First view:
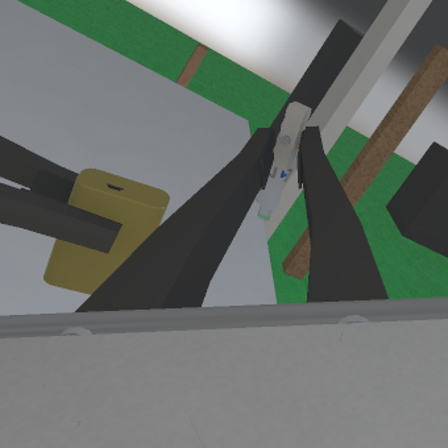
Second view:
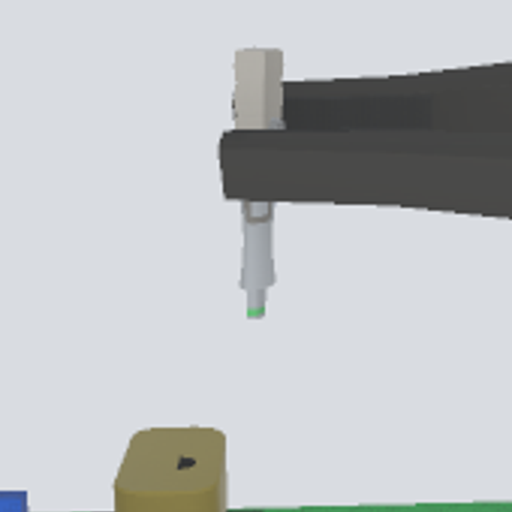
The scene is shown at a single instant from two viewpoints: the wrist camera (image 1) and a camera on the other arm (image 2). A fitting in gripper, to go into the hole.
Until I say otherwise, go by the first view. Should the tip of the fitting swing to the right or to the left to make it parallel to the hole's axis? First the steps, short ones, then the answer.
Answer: Tip at (262, 218)
30 mm back along its center line: (288, 142)
If it were straight, that would be at (296, 144)
The difference has a component of 8.7 px to the left
At about 3.0 px/mm, that's 8.7 / 3.0 = 2.9 mm
Its tail end leans asin(2.9 / 30) = 6° that way, so its tip points to the right
So: Left

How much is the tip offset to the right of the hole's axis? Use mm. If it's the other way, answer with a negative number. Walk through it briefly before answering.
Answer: Tip at (262, 218), hole at (114, 187)
Gap along the axis ≈ 10.7 mm
Pushed straight in, it lands at (250, 243)
Its miss has a component of 147.2 px to the right
Scale that way ≈ 2.97 px/mm
Offset = 147.2 / 2.97 = 49.6 mm
So: 49.6

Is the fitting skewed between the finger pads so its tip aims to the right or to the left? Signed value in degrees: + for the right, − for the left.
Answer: -21

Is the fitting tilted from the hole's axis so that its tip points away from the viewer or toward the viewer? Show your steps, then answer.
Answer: If it were straight, the fitting would be seen about 63° from end-on
It's seen about 60° from end-on
Its tail end leans 63 - 60 = 3° toward the viewer, so its tip points away from the viewer
So: Away

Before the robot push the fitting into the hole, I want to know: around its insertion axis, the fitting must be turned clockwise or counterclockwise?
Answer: Counterclockwise

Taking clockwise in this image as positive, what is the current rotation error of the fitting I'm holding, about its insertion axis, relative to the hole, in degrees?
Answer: +29°

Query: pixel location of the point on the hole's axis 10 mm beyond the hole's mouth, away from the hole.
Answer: (123, 162)

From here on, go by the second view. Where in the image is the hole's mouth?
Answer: (186, 463)

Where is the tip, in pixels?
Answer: (257, 317)

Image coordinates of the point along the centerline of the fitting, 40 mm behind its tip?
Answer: (259, 72)

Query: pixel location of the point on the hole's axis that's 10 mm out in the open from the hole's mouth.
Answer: (183, 393)

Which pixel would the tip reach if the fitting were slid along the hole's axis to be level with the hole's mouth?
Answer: (258, 377)
